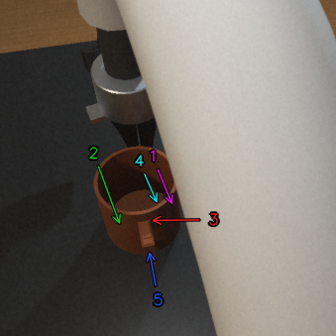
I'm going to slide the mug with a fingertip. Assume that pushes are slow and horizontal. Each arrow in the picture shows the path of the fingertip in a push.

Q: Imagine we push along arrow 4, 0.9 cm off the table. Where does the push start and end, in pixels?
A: From (144, 173) to (156, 201)

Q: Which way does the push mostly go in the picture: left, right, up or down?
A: down

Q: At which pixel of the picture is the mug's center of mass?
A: (141, 208)

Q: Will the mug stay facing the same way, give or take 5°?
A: No.
